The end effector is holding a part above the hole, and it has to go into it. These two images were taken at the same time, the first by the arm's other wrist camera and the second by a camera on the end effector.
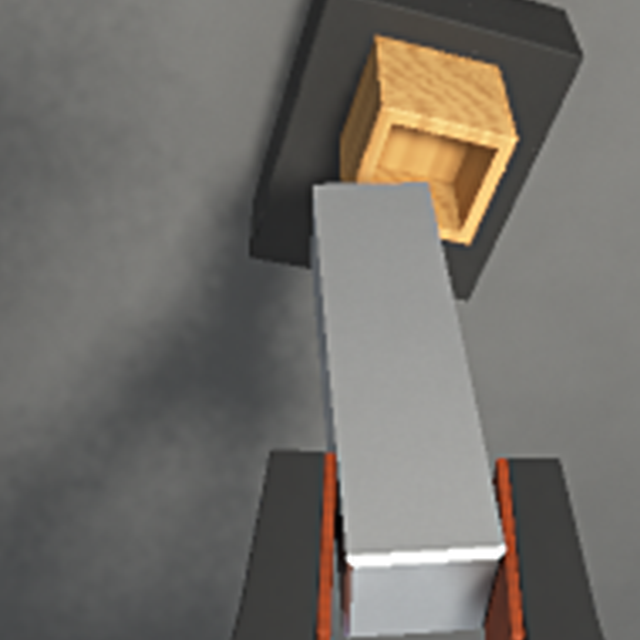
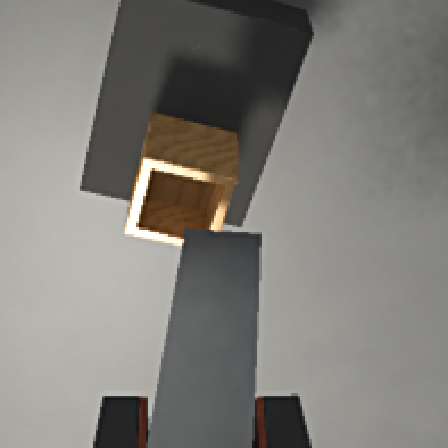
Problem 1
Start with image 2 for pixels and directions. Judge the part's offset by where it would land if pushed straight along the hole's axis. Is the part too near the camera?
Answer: No
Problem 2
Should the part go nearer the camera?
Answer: Yes
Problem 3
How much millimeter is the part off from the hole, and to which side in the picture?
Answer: 12.7 mm to the right
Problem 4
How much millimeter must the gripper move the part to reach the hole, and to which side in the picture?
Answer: 12.7 mm to the left
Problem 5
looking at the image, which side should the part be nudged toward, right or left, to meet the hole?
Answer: left
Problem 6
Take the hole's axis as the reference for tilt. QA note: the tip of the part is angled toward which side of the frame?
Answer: Right
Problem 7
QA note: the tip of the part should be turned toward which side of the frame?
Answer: Left
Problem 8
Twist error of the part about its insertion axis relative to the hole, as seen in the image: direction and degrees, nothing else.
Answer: counterclockwise 14°
